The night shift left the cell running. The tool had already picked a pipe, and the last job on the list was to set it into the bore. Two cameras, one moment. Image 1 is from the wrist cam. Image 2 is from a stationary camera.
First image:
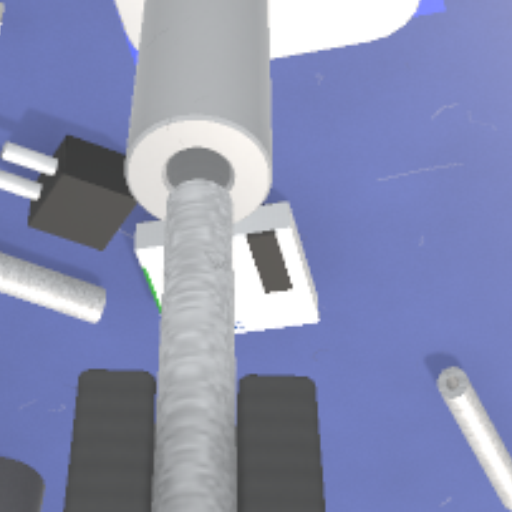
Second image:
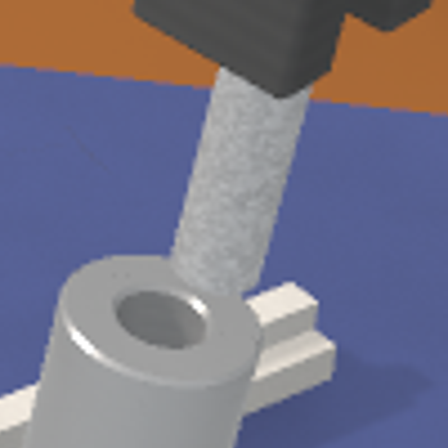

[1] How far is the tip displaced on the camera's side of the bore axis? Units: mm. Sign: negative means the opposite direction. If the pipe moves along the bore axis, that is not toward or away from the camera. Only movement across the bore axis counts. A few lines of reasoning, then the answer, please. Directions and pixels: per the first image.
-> The first image: tip at [199, 205], bore at [198, 175]
The second image: tip at [215, 265], bore at [162, 315]
Let g be the gap along the axis, d the offset away from the first image's camera, and s the offset to the right in the first image
s ≈ 0.3 mm
In the first image it looks 2.7 mm out along the axis: 0.71 g + 0.7 d = 2.7
In the second image it looks 2.9 mm across the axis (right is positive): -0.88 d - 0.48 s = 2.9
Solving: g = 7.2 mm, d = -3.5 mm
=> 3.5
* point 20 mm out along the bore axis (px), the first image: [190, 342]
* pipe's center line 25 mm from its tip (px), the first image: [195, 446]
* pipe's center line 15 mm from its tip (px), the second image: [257, 105]
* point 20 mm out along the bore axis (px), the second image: [219, 105]
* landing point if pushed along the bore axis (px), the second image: [194, 339]
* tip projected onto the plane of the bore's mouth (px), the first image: [202, 151]
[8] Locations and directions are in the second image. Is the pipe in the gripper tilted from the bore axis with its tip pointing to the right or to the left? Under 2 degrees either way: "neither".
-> neither
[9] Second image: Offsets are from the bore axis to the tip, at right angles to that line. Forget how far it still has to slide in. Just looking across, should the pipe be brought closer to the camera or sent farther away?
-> farther away
